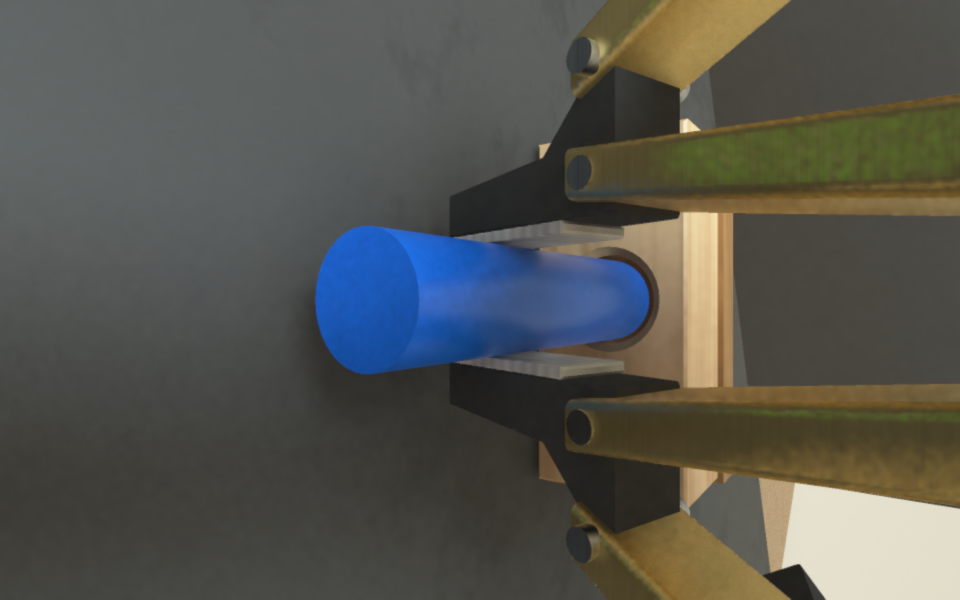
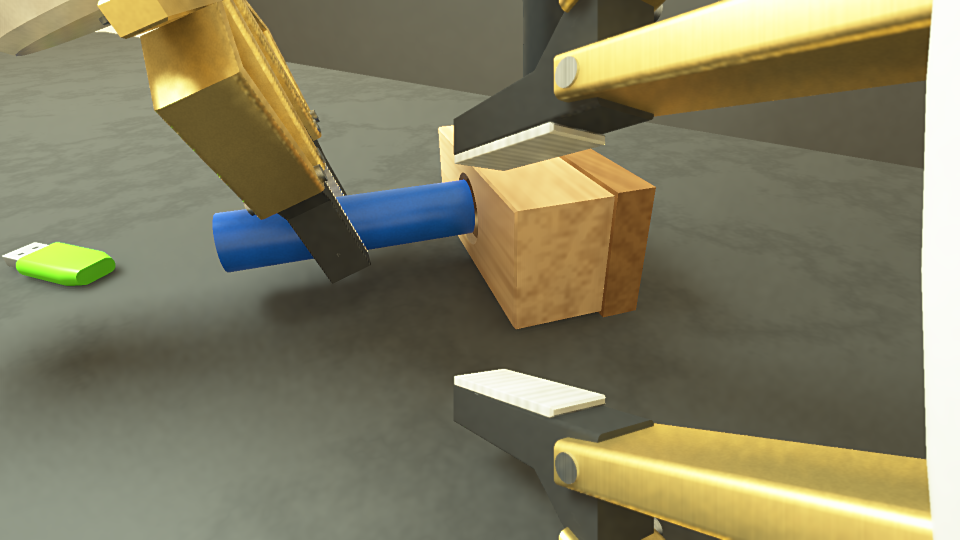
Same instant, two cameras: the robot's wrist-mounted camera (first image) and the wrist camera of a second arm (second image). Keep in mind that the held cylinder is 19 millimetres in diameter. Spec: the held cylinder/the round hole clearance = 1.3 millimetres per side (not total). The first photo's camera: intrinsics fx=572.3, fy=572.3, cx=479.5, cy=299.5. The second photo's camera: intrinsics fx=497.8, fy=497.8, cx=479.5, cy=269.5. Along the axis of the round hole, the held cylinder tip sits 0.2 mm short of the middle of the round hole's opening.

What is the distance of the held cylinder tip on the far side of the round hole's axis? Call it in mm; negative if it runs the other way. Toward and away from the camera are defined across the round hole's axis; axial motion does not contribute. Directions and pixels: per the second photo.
-1
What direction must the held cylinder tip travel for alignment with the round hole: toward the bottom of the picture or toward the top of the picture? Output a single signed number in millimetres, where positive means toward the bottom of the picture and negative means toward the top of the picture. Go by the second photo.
+1
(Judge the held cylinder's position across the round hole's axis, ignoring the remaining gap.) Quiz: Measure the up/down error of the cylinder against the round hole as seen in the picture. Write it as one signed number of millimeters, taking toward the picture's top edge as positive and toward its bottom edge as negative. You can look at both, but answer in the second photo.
+1 mm
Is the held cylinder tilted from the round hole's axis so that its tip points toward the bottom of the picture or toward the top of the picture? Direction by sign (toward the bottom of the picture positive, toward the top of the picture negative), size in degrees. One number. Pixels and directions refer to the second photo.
0
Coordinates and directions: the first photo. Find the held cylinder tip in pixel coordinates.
(610, 300)
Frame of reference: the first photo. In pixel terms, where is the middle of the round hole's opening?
(607, 299)
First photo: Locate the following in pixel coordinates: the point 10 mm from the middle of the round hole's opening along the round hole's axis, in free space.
(589, 299)
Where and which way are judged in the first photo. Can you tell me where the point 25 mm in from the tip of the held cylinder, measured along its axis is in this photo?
(563, 300)
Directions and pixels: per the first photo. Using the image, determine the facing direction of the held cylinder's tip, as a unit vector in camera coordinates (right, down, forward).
[0.58, 0.00, 0.81]
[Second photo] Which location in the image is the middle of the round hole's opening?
(467, 208)
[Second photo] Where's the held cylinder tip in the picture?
(467, 206)
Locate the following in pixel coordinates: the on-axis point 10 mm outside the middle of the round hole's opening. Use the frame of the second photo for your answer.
(440, 212)
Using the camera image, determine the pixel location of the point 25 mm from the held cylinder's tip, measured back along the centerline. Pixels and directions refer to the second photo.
(397, 217)
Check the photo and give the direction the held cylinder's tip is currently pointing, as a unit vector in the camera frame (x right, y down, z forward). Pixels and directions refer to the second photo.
[0.95, -0.17, 0.24]
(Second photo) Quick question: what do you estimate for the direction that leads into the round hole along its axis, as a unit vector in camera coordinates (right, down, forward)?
[0.95, -0.17, 0.24]
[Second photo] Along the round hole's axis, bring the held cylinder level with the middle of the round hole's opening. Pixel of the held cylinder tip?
(467, 206)
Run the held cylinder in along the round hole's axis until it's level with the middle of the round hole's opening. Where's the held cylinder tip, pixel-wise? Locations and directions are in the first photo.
(610, 300)
